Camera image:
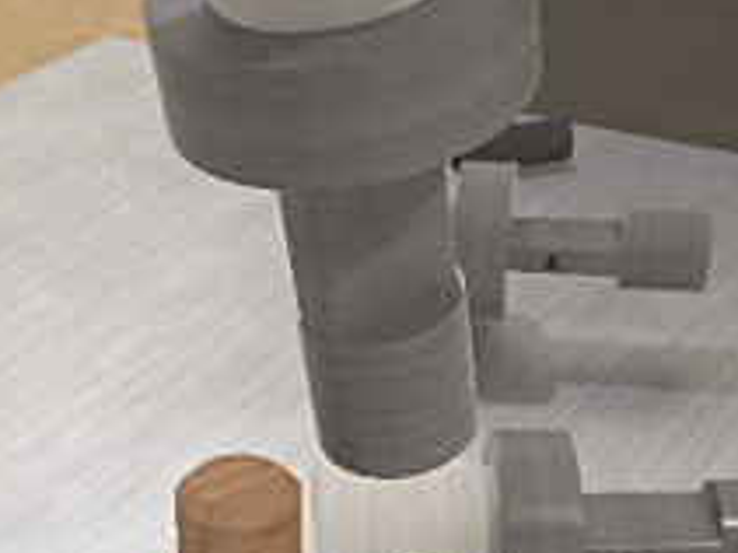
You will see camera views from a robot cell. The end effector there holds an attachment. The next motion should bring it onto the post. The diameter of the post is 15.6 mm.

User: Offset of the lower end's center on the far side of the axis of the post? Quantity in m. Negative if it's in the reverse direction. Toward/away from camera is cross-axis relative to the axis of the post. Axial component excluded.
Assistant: 0.0086

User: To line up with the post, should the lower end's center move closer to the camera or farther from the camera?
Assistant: Closer

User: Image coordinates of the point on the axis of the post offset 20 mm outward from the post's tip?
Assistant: (234, 331)

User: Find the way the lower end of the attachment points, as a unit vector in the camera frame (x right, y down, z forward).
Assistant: [0.21, 0.73, 0.65]

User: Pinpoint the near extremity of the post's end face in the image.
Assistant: (236, 505)

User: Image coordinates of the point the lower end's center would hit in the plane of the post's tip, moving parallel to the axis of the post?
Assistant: (396, 442)

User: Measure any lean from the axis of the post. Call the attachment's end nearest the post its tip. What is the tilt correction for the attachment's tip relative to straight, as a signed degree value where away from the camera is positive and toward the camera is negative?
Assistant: -9°

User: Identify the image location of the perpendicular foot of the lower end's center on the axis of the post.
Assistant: (237, 464)

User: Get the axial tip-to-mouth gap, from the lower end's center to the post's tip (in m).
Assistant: 0.0021 m

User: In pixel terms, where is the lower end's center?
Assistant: (397, 427)

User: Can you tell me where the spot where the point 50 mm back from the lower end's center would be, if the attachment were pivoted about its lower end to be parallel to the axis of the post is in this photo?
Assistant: (412, 23)

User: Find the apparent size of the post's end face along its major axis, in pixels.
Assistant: 96 px

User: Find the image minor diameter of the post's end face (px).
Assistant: 51 px

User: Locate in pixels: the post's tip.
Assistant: (238, 478)

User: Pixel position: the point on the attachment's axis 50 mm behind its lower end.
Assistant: (345, 58)

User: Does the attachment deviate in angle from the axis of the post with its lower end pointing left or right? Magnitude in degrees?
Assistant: Right, 8°
